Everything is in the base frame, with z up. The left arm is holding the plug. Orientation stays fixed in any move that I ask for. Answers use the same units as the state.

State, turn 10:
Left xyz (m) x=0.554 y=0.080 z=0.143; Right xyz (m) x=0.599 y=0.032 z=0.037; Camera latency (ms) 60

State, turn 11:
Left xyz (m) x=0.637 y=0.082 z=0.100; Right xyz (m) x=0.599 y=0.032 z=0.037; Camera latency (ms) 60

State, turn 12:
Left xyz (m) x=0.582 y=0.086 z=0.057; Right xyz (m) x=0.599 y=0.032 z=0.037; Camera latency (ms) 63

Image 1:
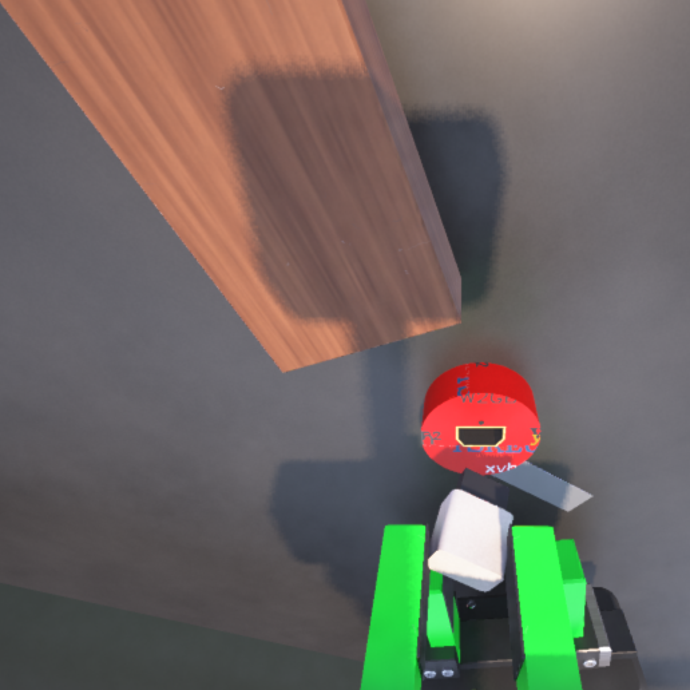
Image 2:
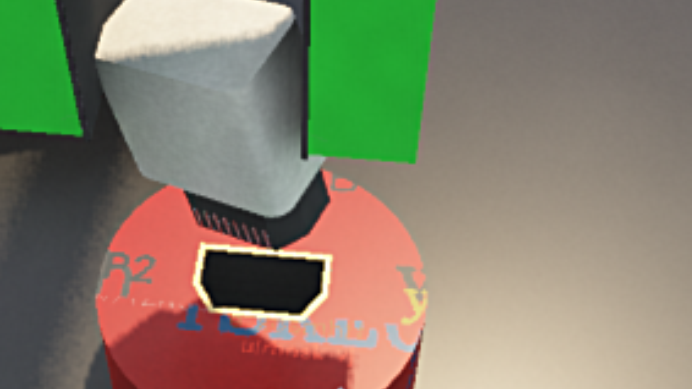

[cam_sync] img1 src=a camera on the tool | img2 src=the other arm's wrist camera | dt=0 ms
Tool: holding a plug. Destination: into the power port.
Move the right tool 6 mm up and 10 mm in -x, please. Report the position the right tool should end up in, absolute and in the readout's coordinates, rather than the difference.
x=0.589 y=0.032 z=0.043
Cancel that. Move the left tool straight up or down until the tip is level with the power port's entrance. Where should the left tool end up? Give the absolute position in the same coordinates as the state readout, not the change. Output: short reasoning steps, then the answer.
Now at x=0.582 y=0.086 z=0.057
Move by x=0.000 y=0.000 z=-0.019
x: 0.582 + 0.000 = 0.582
y: 0.086 + 0.000 = 0.086
z: 0.057 - 0.019 = 0.038
Answer: x=0.582 y=0.086 z=0.038
